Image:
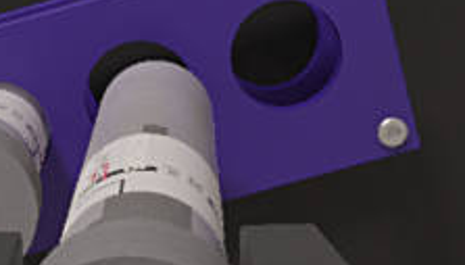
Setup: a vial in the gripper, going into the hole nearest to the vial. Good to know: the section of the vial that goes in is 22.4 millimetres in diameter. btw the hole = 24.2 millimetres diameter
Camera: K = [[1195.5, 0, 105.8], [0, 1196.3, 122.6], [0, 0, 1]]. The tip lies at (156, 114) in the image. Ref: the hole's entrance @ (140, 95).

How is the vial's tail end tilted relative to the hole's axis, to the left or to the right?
left
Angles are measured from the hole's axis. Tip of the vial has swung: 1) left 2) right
2
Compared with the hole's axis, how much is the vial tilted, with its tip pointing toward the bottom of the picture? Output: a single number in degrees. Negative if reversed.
-4
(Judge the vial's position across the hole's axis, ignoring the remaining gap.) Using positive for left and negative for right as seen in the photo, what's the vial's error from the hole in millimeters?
-2.9 mm
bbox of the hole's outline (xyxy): [85, 40, 195, 149]
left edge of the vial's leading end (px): (106, 114)
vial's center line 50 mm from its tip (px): (148, 190)
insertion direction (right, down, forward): [0.01, -0.19, 0.98]
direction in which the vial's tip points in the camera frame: [0.06, -0.25, 0.97]
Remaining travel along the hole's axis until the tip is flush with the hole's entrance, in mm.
Unclear from nearly end-on: about 2 to 29 mm. A look from the side would help.
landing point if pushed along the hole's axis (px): (153, 97)
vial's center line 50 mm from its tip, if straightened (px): (165, 171)
